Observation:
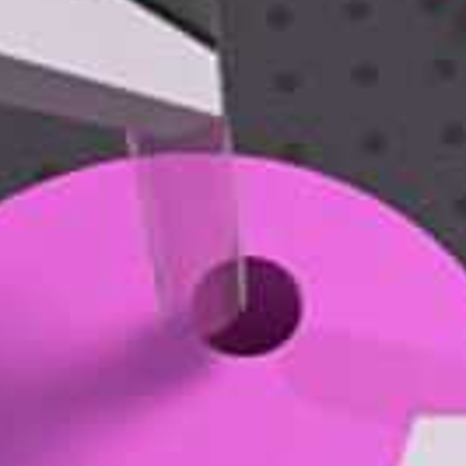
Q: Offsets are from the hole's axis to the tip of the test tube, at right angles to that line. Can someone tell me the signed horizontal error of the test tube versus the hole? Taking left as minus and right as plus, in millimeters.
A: -4.8 mm

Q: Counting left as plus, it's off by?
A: 4.8 mm

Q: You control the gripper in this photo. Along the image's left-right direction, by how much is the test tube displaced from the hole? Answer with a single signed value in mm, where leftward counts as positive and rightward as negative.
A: +4.8 mm

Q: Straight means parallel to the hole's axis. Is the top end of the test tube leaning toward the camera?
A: No

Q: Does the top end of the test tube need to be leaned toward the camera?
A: Yes

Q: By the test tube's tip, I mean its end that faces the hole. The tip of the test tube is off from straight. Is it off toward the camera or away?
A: toward

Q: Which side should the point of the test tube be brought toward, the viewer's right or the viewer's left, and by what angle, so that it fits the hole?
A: The viewer's right, 2°

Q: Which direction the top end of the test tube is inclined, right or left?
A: It is inclined to the right.

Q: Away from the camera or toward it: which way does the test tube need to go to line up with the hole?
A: away
